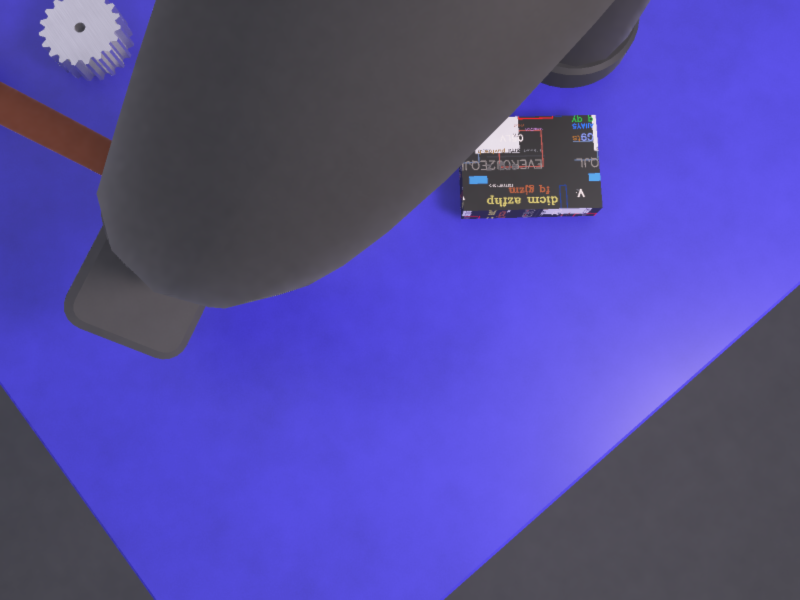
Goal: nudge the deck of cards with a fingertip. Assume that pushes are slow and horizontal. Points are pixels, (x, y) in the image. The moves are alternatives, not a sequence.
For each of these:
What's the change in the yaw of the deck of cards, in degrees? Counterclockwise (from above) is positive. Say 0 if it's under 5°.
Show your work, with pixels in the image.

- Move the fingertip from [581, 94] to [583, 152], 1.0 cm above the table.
Center of mass: [527, 167]
Looking along the push, its line passes 3.6 cm left of the center of mass.
Pushing on the left turns it clockwise.
Answer: -25

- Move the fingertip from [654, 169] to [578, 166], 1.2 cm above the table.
Center of mass: [527, 167]
Looking along the push, its line passes 0.1 cm right of the center of mass.
That leaves almost no lever to turn it.
Answer: 0

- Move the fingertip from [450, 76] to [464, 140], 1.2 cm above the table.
Center of mass: [527, 167]
Looking along the push, its line passes 3.7 cm right of the center of mass.
Pushing on the right turns it counterclockwise.
Answer: 19

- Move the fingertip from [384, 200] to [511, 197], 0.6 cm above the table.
Center of mass: [527, 167]
Looking along the push, its line passes 1.9 cm right of the center of mass.
Pushing on the right turns it counterclockwise.
Answer: 26

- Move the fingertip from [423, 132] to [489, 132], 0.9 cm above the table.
Center of mass: [527, 167]
Looking along the push, its line passes 2.4 cm left of the center of mass.
Pushing on the left turns it clockwise.
Answer: -21

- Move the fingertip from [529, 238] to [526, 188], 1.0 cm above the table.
Center of mass: [527, 167]
Looking along the push, its line passes 0.2 cm left of the center of mass.
That leaves almost no lever to turn it.
Answer: 0
